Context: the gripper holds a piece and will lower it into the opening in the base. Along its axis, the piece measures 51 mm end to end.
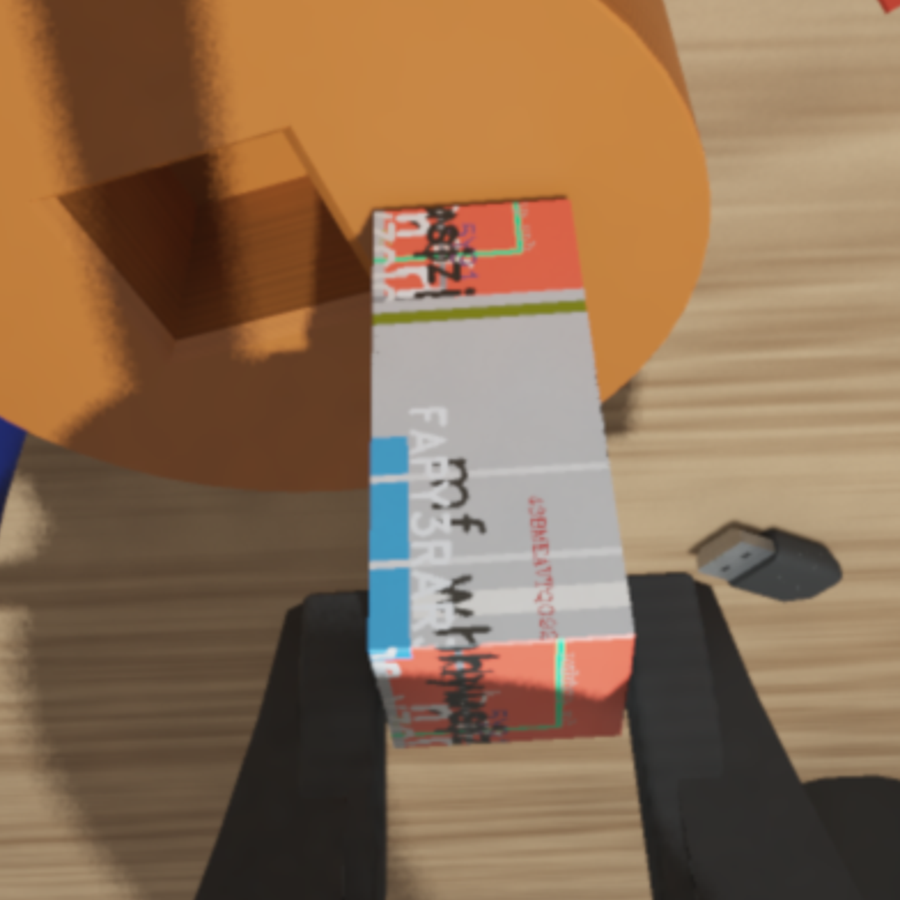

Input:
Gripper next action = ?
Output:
Turn the piece 15 degrees counterclockwise, as seen from its back end. Move the piece 29.8 mm left. Then guide it straight in.
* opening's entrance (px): (222, 258)
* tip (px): (476, 270)
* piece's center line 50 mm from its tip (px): (504, 686)
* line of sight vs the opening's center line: 48 degrees
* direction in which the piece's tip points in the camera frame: [-0.03, -0.73, 0.68]
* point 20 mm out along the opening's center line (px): (204, 398)
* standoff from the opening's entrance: 1.0 mm
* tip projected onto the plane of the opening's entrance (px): (476, 263)
